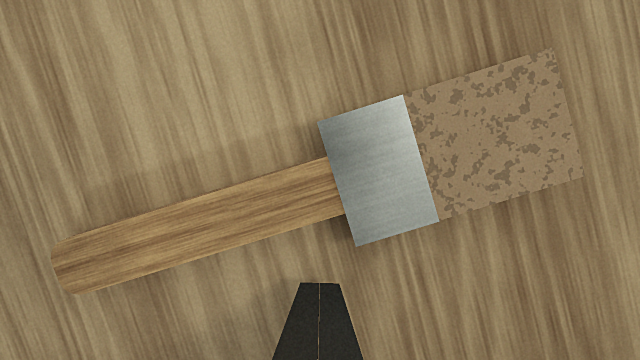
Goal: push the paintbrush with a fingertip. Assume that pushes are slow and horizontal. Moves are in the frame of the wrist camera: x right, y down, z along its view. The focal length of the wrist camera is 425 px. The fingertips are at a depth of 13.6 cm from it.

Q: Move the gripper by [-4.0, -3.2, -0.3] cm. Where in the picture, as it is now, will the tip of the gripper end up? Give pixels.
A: [190, 200]

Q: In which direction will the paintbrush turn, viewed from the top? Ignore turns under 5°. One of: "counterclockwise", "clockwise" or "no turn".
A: clockwise

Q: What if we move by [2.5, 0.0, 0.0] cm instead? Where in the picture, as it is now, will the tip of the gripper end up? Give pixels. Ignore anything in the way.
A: [396, 298]

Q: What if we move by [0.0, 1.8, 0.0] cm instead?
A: [319, 356]

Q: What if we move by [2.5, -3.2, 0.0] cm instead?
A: [398, 197]

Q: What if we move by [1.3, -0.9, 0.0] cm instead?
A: [359, 269]

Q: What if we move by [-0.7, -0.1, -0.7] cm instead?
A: [297, 300]
